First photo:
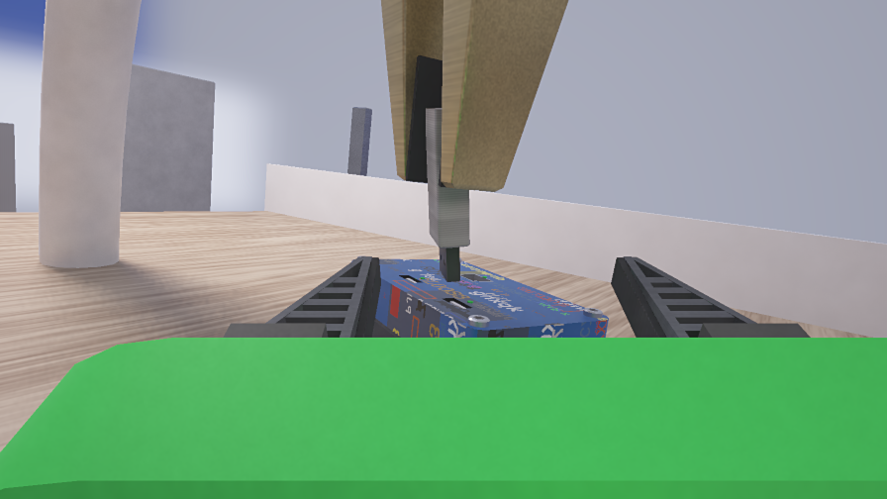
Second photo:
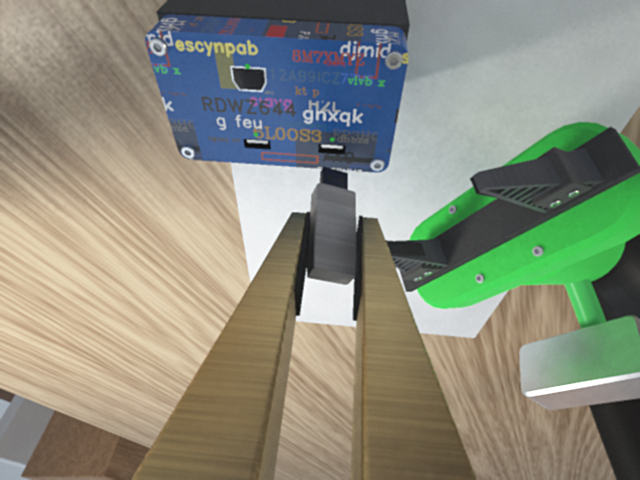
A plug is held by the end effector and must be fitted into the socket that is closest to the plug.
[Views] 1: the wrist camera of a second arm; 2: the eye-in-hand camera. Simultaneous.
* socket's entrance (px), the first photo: (457,303)
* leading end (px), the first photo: (449,275)
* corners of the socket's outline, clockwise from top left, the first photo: (441,298), (453,297), (473,308), (460,308)
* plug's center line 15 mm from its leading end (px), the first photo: (448,231)
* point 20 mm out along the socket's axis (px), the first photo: (463,244)
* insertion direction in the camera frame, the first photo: [-0.11, 0.98, 0.15]
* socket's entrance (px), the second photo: (331,149)
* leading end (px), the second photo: (333,172)
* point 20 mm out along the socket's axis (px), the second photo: (328,176)
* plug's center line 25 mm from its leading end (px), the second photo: (332,217)
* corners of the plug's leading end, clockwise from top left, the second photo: (323,165), (348,172), (344,178), (319,172)
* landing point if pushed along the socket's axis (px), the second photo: (335,159)
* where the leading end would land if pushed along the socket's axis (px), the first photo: (446,305)

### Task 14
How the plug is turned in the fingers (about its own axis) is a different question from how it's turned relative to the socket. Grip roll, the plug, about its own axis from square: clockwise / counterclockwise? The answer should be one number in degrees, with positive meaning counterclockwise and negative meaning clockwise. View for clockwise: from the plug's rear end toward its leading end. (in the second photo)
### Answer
-19

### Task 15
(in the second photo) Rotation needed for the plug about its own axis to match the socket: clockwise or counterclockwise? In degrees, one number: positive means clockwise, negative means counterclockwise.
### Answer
-19

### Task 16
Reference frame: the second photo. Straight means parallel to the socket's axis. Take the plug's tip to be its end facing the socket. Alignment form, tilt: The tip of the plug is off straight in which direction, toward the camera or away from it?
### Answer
The tip is off straight by 11° toward the camera.

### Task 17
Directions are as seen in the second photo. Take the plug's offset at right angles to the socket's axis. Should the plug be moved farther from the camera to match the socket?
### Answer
No

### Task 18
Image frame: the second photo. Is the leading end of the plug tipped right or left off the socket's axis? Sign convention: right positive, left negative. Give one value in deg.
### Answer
-3
